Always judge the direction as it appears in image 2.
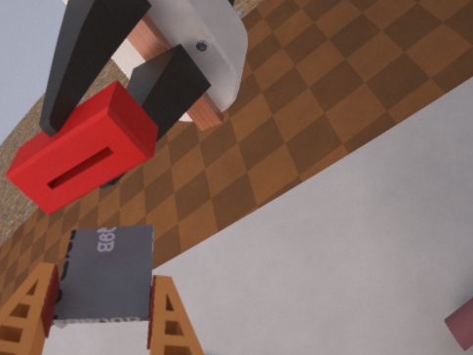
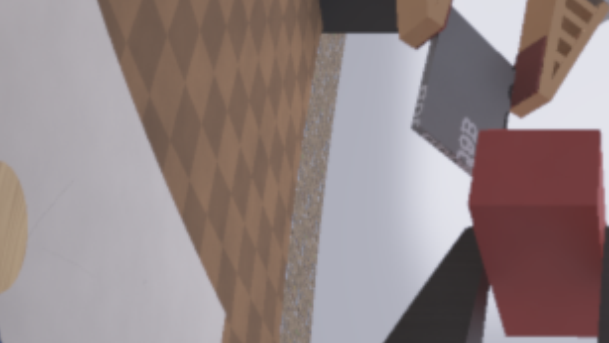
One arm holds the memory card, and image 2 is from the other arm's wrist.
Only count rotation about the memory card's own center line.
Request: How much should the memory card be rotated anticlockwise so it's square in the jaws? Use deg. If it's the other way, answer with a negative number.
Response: 12.3
